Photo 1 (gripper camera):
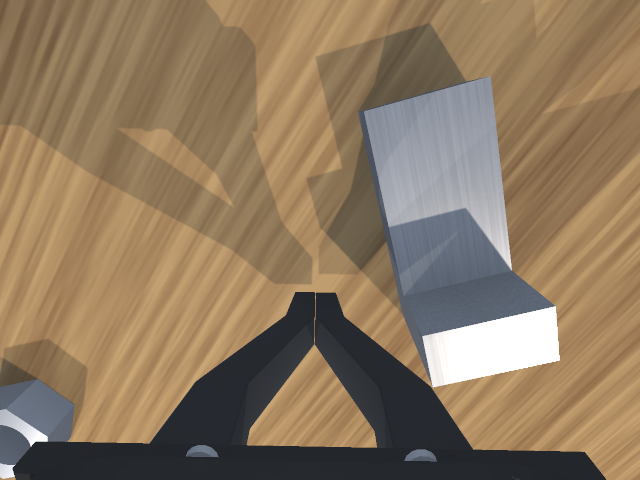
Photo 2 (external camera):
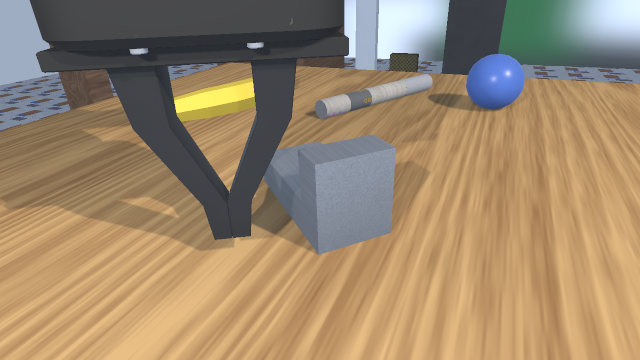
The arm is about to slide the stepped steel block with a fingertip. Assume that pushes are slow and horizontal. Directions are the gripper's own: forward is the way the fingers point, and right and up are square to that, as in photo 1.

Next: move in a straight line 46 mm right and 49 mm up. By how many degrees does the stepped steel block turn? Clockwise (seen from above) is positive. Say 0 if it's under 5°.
37

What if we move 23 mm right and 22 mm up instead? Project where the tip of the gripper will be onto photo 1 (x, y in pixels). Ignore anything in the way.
(385, 250)
